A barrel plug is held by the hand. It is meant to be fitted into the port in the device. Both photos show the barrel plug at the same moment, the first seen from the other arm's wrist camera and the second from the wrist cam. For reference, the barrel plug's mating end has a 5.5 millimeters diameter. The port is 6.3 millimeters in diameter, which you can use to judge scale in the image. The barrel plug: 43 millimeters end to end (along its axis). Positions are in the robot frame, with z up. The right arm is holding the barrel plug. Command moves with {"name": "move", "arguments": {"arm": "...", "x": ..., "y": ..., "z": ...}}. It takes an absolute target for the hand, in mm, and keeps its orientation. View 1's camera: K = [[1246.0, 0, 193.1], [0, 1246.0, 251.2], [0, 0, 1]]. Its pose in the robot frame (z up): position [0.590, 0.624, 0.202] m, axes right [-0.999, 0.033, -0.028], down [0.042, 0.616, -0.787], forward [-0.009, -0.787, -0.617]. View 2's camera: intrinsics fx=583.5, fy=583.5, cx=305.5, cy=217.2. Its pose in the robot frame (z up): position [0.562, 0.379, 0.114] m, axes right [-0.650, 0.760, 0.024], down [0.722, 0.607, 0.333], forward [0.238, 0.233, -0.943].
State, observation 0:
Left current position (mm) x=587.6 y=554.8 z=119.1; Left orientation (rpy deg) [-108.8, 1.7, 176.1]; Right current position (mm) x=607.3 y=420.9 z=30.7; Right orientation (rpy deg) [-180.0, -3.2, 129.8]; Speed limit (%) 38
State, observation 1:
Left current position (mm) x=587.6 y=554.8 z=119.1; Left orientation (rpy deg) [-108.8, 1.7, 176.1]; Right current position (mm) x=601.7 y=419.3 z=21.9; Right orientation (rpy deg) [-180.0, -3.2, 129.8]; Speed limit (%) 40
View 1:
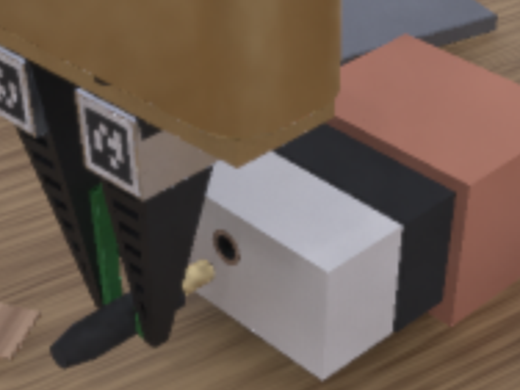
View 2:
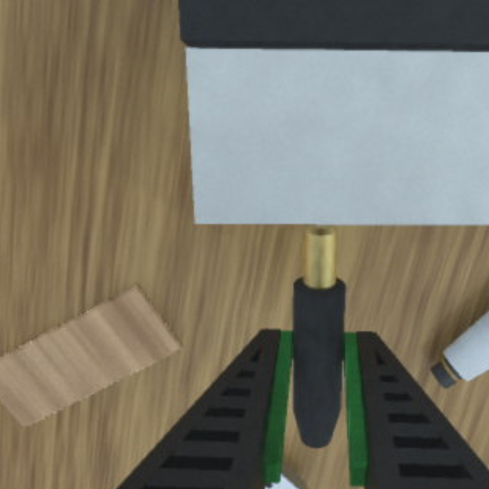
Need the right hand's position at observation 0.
x=607.3 y=420.9 z=30.7
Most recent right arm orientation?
[-180.0, -3.2, 129.8]
